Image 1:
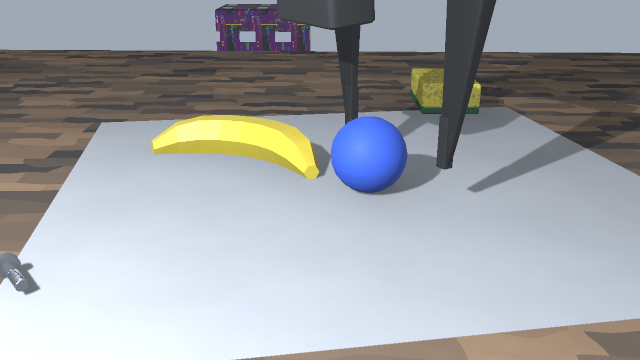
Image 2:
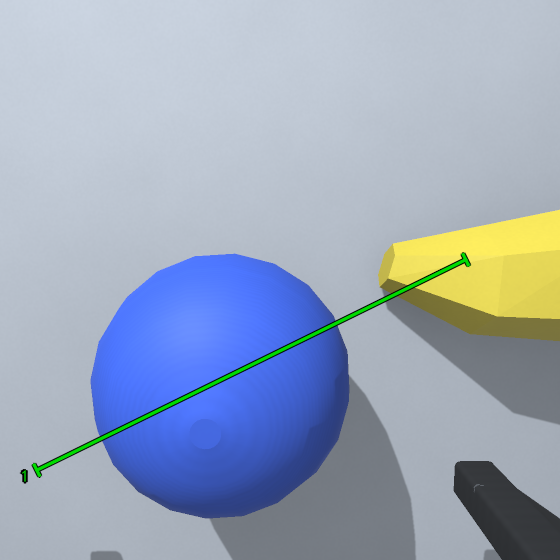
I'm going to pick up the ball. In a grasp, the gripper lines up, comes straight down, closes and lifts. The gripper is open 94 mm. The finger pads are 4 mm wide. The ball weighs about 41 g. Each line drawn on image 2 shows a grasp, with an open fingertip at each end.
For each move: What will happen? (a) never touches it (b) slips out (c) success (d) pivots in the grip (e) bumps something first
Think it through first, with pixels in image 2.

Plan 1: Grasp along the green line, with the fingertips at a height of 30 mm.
Open fingertips: (36, 470) and (465, 259)
Way in: clear.
The fingers overlap it by 21 mm from their tips.
Width at the pads: 48 mm
Once gripped, the pads press on it about 10° from head-on.
Weight: about 41 g
Center of mass: (225, 376), 1 mm horizontally from the middle of where it's gripped
The pads can hold that.
Answer: c
